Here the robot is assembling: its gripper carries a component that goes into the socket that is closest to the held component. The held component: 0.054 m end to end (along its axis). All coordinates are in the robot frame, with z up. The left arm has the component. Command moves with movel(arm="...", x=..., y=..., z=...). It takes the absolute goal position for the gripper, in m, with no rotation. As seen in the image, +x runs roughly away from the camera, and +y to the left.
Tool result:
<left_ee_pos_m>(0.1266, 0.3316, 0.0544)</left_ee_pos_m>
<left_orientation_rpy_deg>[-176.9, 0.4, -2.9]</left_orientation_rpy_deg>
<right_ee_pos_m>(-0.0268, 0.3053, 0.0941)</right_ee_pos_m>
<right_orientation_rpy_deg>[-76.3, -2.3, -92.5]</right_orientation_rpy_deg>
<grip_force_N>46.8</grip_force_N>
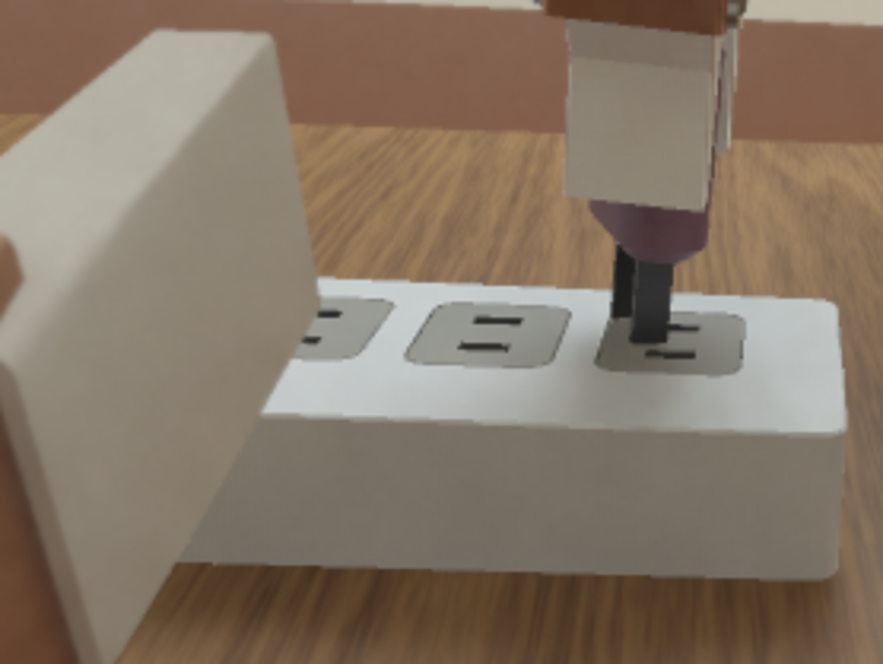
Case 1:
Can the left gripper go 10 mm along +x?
movel(arm="left", x=0.1366, y=0.3316, z=0.0544)
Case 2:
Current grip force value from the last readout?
46.8 N
